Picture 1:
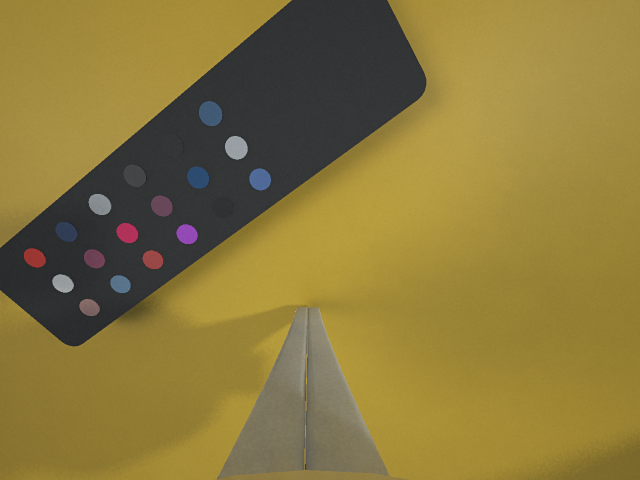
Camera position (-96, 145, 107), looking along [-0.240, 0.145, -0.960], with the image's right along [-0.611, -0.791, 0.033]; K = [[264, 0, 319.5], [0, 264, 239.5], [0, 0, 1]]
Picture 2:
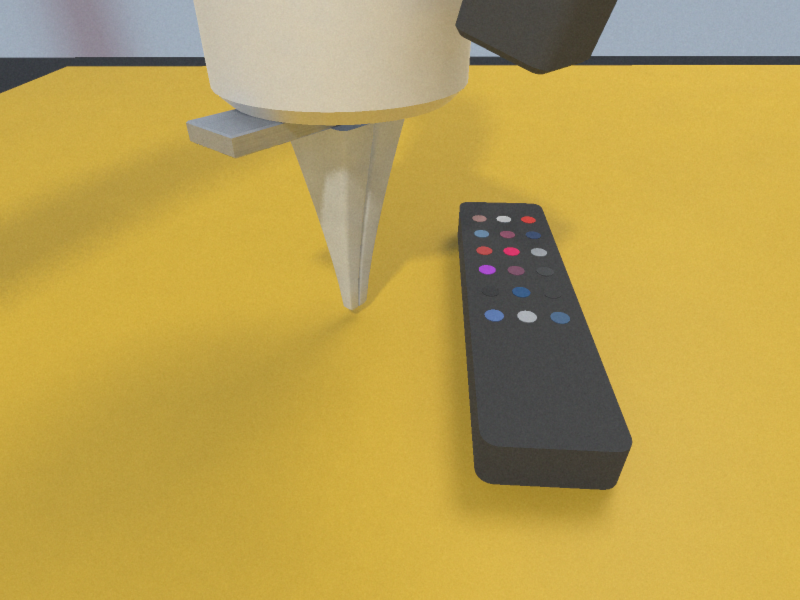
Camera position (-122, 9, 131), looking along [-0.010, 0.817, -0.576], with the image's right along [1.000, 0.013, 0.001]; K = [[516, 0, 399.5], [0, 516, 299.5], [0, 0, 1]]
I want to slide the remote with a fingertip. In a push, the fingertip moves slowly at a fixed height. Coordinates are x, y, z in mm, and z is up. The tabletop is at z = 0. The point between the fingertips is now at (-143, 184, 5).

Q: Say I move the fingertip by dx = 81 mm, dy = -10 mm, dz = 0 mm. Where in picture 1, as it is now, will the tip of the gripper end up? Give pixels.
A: (188, 137)

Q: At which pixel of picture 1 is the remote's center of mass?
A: (199, 183)

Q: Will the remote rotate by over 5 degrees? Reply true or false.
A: true
